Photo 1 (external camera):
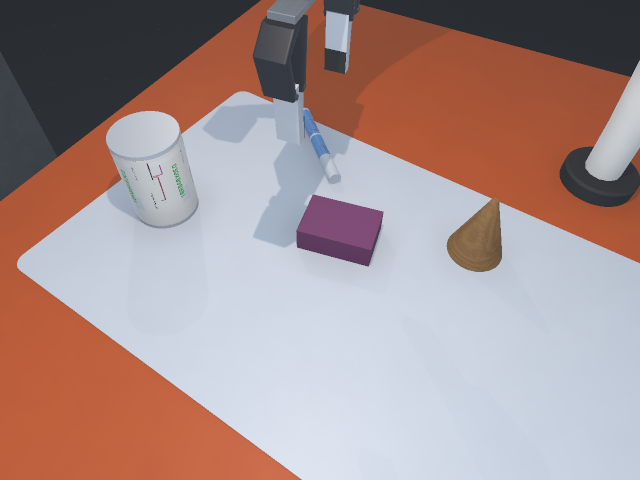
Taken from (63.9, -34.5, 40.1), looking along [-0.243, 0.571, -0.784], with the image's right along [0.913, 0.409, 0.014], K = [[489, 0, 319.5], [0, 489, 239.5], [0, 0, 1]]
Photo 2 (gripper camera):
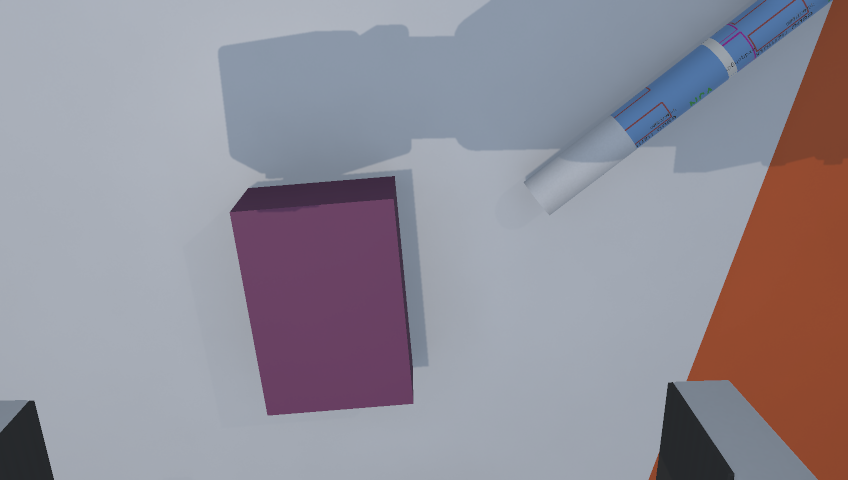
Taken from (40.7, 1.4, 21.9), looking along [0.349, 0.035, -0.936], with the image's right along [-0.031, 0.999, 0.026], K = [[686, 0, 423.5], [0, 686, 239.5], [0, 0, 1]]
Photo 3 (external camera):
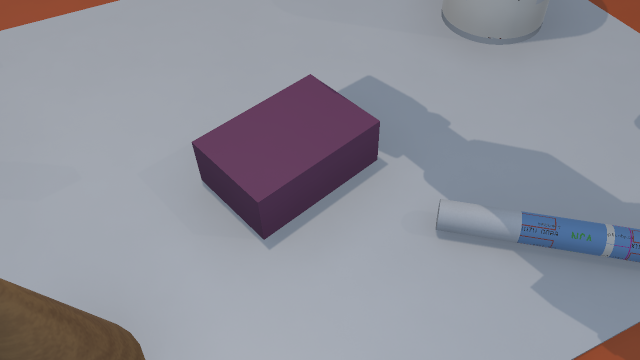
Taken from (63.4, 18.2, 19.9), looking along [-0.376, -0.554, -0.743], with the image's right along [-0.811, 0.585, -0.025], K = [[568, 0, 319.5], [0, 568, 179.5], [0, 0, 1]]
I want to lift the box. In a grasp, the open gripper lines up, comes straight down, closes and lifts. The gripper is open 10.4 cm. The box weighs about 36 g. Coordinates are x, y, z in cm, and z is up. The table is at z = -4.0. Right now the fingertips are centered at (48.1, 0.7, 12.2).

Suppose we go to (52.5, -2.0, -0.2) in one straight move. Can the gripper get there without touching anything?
Yes.
